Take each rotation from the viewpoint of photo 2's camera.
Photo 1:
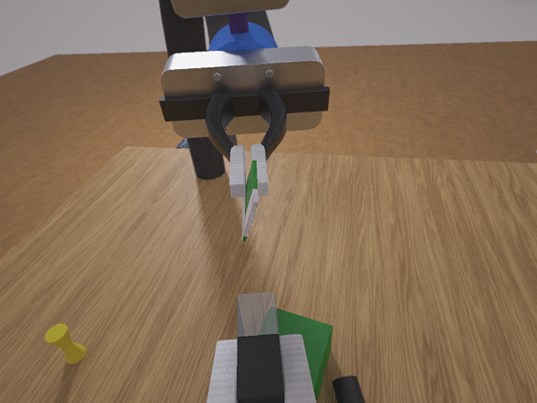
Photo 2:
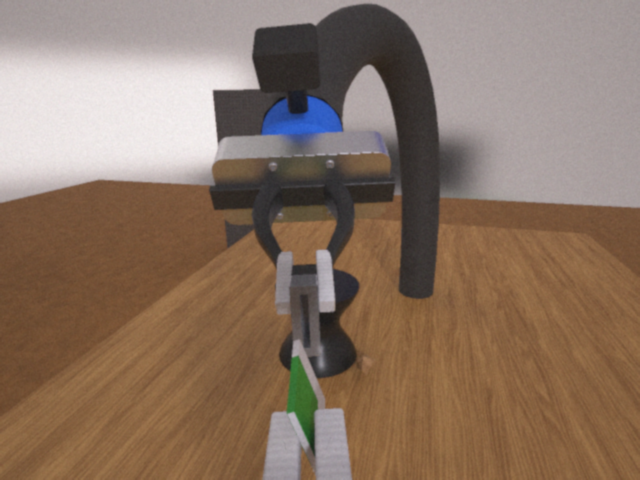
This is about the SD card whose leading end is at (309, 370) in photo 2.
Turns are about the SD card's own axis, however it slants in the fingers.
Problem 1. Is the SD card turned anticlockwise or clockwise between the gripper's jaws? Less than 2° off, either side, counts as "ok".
anticlockwise
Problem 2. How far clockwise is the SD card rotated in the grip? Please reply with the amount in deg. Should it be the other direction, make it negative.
-17
